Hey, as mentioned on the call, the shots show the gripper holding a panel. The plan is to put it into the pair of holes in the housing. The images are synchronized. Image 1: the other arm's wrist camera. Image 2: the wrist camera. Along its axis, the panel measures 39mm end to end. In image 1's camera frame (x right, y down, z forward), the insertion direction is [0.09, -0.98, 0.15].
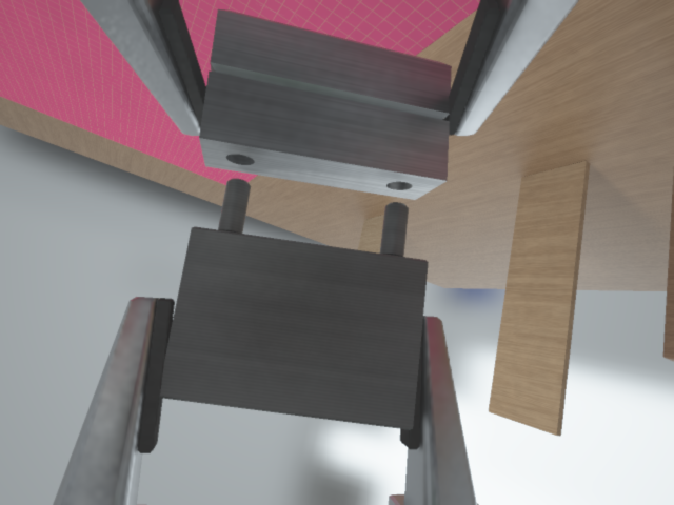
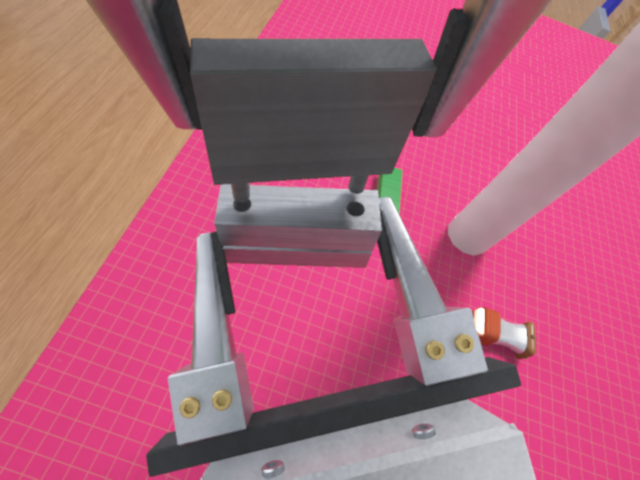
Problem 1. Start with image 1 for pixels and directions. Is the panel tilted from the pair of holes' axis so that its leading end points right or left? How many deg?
3° right
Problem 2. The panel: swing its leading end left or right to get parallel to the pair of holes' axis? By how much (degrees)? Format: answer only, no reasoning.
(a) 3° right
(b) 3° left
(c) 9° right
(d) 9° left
b
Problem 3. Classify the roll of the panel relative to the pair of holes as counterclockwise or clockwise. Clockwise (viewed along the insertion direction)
counterclockwise
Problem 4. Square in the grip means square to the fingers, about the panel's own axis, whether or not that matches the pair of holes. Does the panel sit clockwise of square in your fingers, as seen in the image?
No
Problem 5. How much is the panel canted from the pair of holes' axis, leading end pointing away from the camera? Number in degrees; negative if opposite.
1
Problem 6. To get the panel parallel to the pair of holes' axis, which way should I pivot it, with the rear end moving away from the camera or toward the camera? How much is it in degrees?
1° away
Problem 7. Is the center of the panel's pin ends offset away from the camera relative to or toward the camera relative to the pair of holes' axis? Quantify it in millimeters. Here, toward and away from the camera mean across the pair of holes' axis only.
2.3 mm away
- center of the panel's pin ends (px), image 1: (318,193)
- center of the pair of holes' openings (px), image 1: (323,173)
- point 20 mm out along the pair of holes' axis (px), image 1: (313,281)
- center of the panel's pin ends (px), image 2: (300,192)
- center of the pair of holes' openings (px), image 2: (299,206)
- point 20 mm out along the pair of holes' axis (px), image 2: (301,153)
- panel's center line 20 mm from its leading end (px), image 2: (306,136)
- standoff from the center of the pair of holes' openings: 3.1 mm
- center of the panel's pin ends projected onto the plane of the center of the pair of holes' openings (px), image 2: (299,199)
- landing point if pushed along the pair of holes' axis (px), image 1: (320,177)
